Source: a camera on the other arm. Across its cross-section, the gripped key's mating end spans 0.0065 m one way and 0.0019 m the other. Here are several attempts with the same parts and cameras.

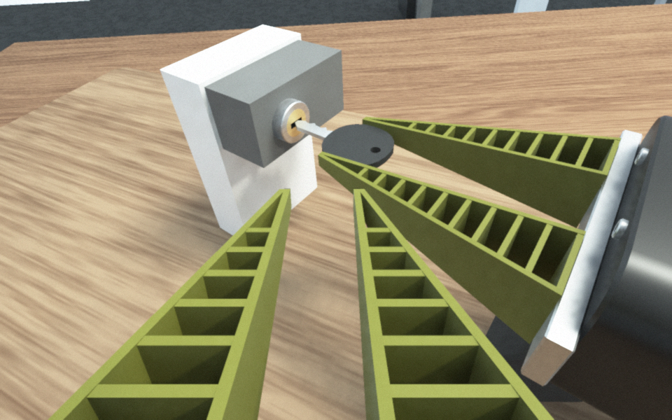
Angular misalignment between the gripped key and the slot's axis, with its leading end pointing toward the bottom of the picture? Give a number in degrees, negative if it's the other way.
0

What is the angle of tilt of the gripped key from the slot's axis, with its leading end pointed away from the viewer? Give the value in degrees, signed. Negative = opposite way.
0

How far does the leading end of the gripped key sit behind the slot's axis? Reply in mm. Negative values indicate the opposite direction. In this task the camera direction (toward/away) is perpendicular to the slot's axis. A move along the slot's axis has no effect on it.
0.0

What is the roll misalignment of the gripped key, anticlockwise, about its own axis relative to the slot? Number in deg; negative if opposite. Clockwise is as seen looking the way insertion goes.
0

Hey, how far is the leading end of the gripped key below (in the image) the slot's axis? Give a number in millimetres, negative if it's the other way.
0.0

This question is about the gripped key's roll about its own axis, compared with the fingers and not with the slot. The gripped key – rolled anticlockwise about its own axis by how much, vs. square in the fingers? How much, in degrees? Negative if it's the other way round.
0
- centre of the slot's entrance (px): x=296, y=123

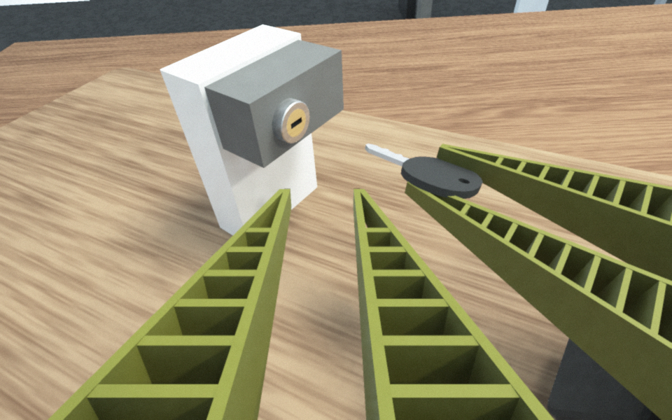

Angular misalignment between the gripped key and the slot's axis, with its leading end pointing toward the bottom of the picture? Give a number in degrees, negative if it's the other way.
-1

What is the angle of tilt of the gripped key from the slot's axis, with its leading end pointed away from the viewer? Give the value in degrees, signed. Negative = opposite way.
1

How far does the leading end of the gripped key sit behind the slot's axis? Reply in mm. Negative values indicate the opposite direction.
1.3

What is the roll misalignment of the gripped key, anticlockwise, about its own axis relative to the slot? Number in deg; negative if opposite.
-18

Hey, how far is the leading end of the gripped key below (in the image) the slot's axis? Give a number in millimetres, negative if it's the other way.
-1.2

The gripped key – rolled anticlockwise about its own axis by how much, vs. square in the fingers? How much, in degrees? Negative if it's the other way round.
-18
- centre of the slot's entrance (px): x=296, y=123

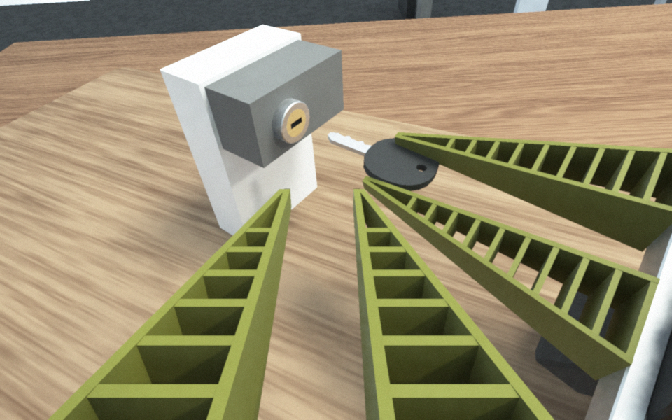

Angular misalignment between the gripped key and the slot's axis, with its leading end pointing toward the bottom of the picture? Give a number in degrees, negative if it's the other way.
0

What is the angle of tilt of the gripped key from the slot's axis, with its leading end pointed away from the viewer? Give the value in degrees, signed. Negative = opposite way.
-7

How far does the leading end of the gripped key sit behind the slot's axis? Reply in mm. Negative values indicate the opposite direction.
-1.4

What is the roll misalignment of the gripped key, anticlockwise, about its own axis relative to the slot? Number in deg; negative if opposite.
-1

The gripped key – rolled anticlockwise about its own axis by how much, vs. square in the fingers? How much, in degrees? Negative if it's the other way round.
-18
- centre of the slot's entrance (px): x=296, y=123

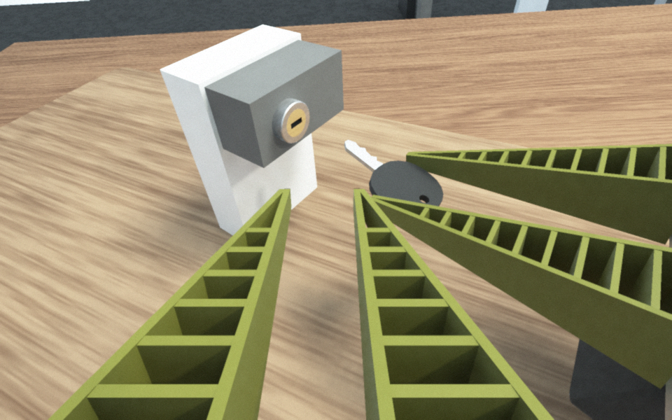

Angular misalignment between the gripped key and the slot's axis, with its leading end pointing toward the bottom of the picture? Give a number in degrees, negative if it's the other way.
-15

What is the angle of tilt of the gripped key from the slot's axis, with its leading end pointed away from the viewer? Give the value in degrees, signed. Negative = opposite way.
-2

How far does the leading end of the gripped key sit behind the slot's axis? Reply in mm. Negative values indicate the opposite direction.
3.4

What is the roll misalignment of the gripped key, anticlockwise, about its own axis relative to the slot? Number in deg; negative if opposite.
-5

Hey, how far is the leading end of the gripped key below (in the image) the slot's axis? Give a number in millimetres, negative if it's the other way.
0.3

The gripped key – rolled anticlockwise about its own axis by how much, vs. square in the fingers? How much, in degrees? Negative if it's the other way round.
-3
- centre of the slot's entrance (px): x=296, y=123

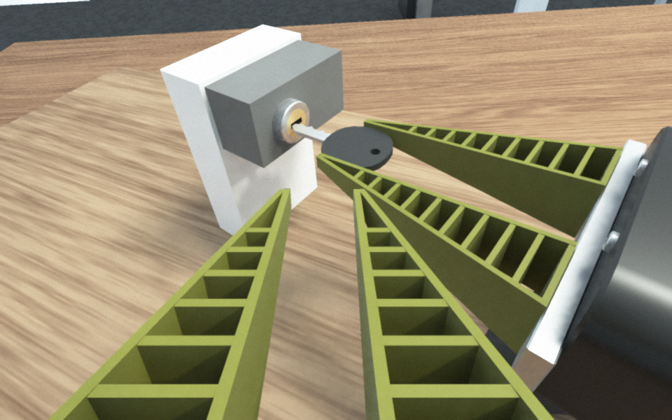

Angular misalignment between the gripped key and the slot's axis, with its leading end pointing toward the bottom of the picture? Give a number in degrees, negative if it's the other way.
2

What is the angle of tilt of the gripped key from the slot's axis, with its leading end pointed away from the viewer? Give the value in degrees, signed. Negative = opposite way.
-2

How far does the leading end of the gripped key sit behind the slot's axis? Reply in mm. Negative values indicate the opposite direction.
-1.2

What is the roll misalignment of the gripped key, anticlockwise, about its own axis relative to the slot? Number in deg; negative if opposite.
0

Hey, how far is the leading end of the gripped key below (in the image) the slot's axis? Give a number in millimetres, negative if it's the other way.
2.0

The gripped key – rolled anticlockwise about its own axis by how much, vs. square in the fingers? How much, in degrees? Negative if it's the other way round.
0
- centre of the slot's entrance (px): x=296, y=123

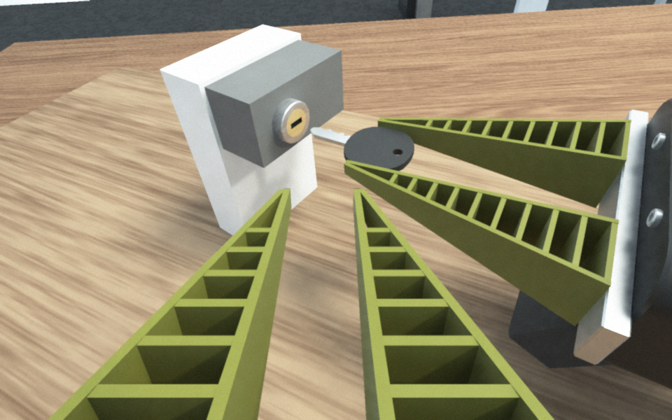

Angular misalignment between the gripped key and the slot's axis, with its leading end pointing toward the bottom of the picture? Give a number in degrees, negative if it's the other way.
4

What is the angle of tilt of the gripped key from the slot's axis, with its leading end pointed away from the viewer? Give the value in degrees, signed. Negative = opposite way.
-5

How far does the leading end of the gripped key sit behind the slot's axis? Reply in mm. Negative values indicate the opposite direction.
4.0

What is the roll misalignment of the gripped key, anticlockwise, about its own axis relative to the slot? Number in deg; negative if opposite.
2

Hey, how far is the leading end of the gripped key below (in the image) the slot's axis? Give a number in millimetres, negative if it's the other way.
0.6

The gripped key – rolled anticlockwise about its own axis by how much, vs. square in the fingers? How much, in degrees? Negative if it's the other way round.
-3
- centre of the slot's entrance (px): x=296, y=123

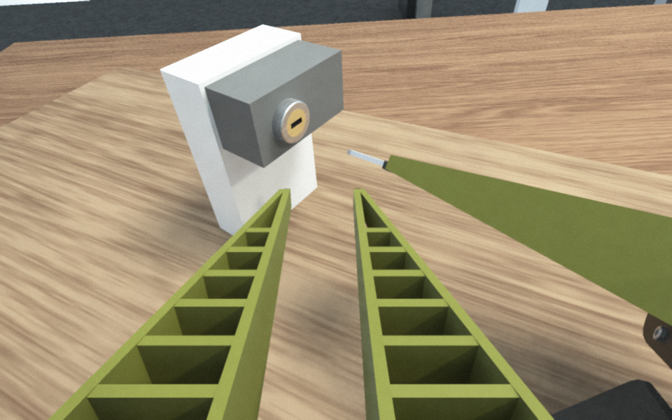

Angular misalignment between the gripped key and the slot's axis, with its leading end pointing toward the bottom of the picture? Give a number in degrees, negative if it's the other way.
2

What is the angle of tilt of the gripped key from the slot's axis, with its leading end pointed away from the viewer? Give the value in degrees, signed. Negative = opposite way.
2

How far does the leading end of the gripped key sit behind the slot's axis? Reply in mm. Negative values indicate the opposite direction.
2.9

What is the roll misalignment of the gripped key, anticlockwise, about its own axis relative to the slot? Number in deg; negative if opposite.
-37

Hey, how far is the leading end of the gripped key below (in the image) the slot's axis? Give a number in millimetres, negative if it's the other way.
3.3

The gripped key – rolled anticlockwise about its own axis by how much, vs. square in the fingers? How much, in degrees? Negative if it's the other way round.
5
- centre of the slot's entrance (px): x=296, y=123

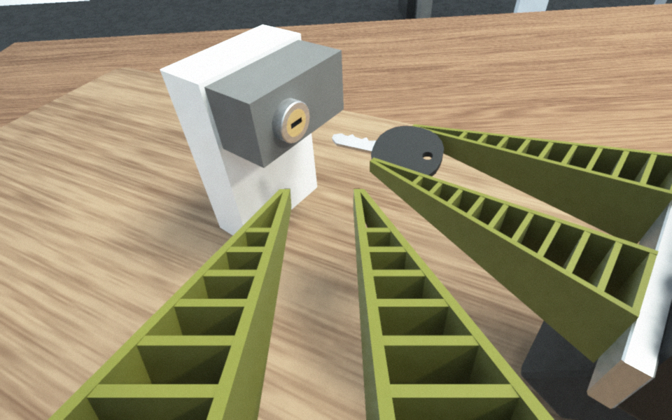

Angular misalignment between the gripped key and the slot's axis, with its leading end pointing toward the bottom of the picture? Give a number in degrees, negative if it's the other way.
8

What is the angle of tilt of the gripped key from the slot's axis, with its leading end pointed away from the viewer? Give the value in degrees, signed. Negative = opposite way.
-9

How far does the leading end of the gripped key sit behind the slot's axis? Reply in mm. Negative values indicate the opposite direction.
4.1

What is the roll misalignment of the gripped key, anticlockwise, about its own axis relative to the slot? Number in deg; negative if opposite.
14

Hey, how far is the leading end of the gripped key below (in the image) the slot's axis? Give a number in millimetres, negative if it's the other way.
0.3

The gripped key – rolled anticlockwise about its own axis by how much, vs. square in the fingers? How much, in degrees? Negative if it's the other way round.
14
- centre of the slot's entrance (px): x=296, y=123
